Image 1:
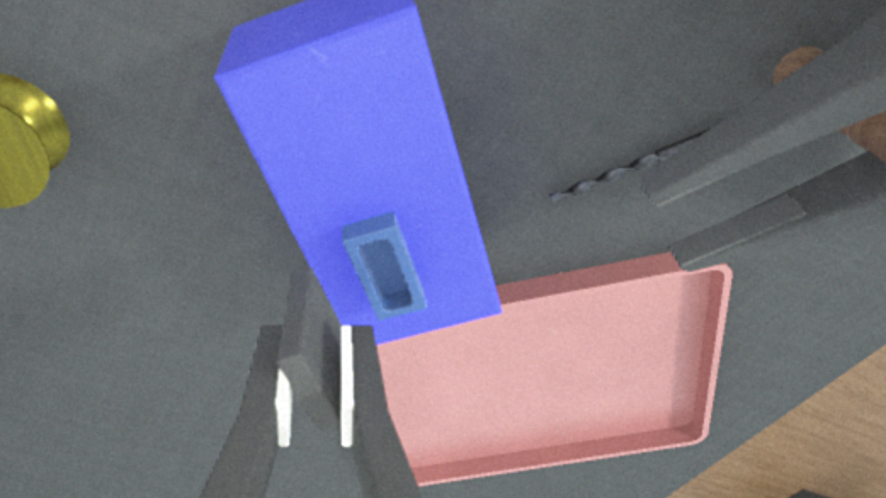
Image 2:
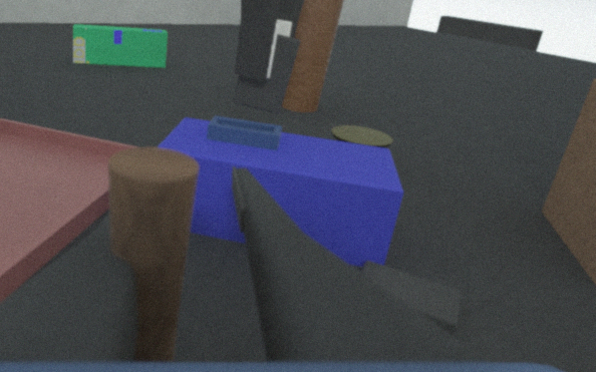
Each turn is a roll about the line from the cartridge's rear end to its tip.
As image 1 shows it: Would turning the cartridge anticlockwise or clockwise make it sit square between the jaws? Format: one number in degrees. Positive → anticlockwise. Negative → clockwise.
-23
